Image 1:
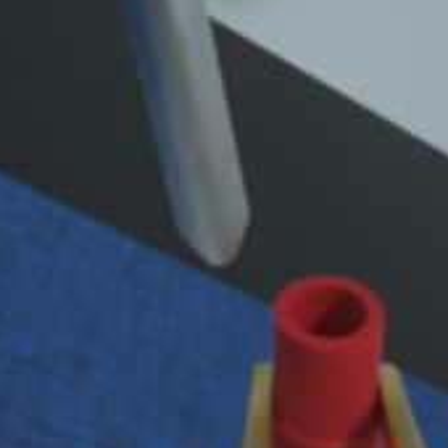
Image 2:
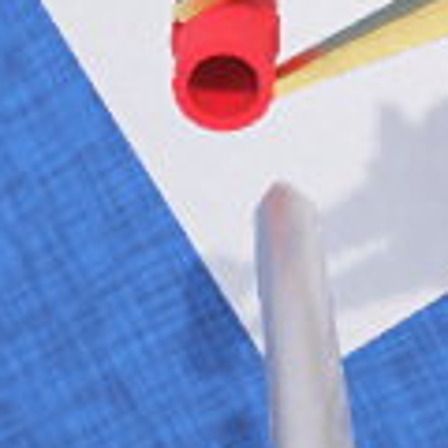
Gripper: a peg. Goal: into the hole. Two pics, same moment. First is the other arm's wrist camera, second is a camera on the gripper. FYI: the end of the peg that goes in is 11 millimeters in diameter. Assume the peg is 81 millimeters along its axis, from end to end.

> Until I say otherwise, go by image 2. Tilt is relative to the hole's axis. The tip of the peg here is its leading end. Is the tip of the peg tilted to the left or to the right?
The tip is tilted to the left.
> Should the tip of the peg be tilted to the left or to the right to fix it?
The tip should be tilted to the right.
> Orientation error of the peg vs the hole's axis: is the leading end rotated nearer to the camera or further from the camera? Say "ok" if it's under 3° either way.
Nearer
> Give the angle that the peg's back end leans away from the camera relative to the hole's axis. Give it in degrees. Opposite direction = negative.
10
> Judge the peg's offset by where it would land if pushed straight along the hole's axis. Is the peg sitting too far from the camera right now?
Yes
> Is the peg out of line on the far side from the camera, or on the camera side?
On the far side from the camera, 14.2 mm.
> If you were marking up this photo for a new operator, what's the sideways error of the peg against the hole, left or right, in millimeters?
Right, 9.7 mm
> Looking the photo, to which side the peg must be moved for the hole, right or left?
Left
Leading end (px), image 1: (221, 256)
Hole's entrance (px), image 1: (328, 310)
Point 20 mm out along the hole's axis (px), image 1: (334, 205)
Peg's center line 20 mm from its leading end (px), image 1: (195, 141)
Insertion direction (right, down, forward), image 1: [-0.01, 0.92, 0.40]
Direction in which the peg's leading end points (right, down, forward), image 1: [0.17, 0.92, 0.35]
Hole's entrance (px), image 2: (223, 87)
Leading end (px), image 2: (281, 191)
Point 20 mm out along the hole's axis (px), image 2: (221, 143)
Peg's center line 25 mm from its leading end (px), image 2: (295, 301)
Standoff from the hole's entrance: 0.0113 m
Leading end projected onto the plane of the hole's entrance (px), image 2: (279, 158)
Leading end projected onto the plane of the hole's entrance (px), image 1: (222, 314)
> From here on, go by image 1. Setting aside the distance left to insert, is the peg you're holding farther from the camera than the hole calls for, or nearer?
Nearer
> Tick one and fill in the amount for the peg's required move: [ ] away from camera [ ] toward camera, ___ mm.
Away from camera, 1.6 mm
